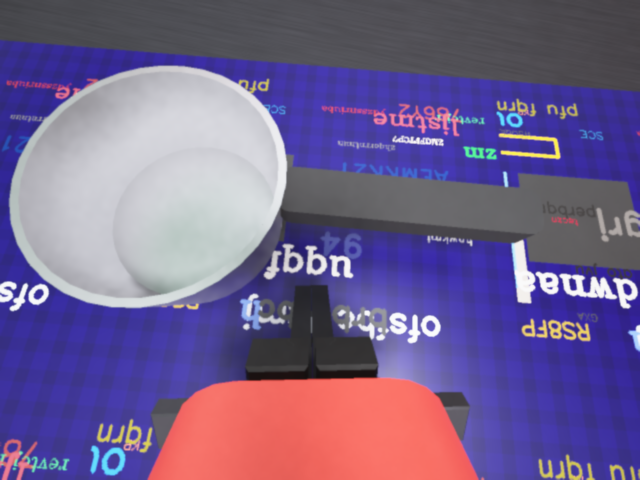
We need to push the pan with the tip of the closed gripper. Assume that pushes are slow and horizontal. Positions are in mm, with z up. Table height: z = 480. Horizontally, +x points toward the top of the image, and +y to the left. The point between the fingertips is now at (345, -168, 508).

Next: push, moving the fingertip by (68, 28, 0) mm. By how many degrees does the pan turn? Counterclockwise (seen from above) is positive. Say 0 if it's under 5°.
32

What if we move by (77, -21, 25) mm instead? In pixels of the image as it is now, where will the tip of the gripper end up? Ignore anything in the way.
(358, 130)
